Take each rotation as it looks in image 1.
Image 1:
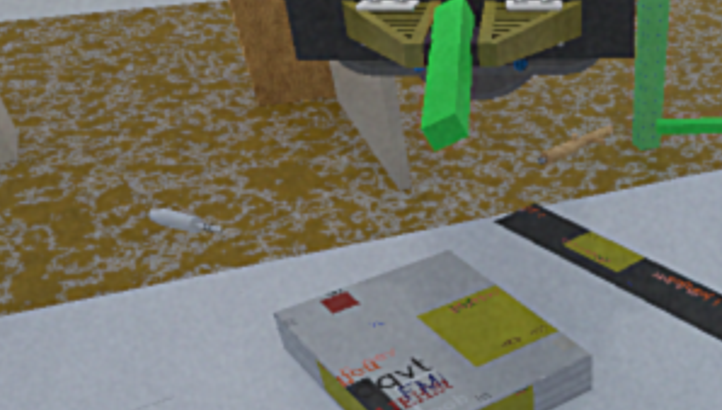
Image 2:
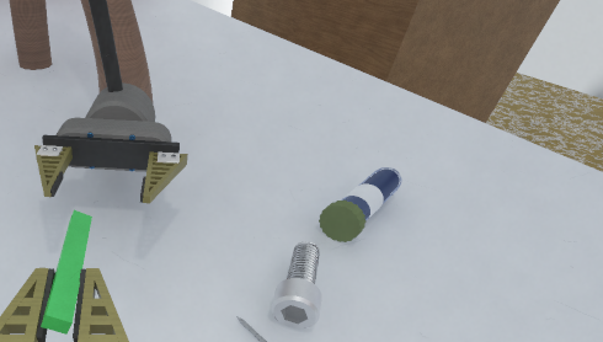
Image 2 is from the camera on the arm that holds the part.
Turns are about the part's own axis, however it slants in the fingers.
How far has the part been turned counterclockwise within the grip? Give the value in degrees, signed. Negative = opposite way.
+23
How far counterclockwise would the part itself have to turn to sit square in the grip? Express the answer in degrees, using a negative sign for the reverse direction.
-23
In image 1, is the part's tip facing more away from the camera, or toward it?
toward
